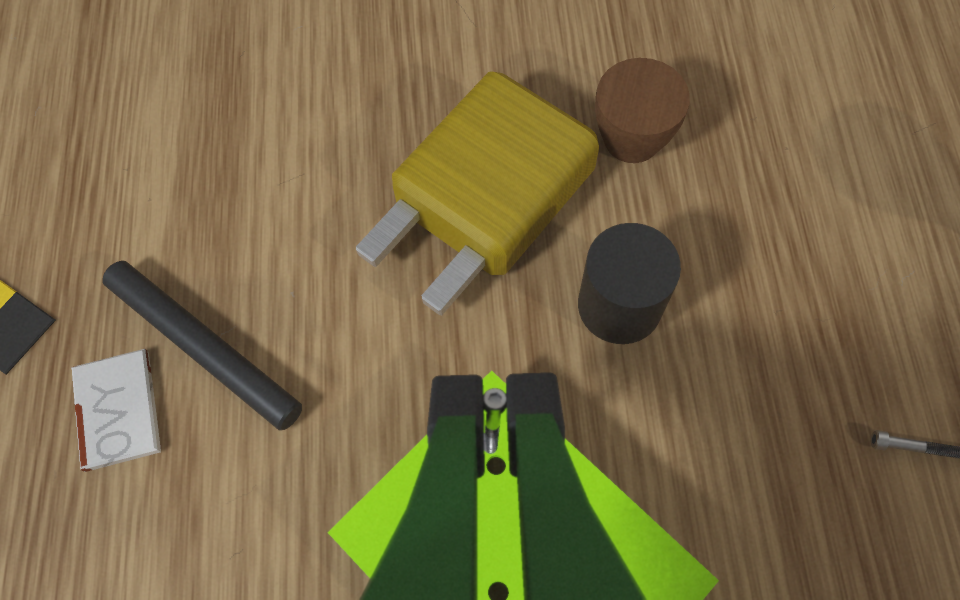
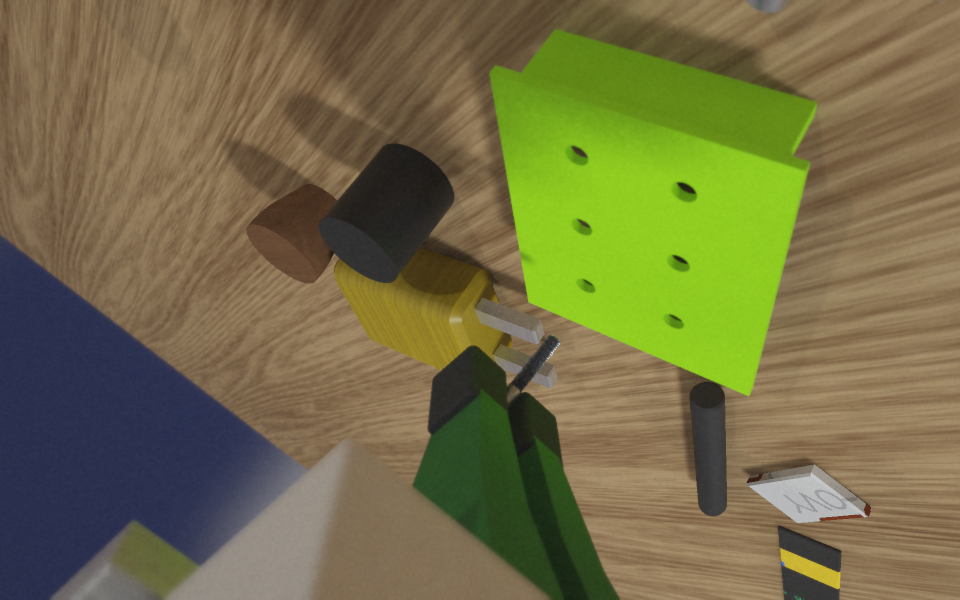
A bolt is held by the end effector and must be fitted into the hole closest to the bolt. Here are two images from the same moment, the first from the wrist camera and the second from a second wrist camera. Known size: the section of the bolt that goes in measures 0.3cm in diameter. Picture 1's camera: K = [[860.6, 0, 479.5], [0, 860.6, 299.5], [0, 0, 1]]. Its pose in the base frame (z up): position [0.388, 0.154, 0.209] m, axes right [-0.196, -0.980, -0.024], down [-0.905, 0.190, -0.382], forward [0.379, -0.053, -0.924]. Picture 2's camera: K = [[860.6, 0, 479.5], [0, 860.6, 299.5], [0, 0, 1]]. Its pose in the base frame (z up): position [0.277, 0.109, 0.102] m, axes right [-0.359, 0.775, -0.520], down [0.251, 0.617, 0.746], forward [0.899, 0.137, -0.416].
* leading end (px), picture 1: [490, 447]
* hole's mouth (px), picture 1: [496, 465]
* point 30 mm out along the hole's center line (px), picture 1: [495, 433]
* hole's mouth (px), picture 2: [585, 285]
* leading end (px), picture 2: [555, 338]
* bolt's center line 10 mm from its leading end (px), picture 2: [524, 376]
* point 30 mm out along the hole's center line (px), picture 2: [511, 402]
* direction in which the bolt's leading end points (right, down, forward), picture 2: [0.62, -0.72, 0.30]
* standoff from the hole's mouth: 13 mm
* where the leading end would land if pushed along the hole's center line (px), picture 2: [586, 290]
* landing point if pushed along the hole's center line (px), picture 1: [491, 460]

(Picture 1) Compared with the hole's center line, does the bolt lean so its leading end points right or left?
left

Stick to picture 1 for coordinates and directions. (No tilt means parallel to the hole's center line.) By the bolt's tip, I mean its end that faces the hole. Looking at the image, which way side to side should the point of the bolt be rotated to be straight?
Right

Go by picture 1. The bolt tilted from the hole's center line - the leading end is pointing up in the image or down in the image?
down

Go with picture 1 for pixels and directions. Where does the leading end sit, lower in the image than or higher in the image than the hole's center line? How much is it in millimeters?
higher, 1 mm

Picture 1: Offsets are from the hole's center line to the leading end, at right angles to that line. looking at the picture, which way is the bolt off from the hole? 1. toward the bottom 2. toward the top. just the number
2

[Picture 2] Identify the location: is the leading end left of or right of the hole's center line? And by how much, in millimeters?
right, 1 mm

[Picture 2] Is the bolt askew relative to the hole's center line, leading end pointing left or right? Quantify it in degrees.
right, 6°

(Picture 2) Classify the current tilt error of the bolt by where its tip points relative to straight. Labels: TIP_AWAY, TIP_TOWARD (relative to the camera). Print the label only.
TIP_TOWARD
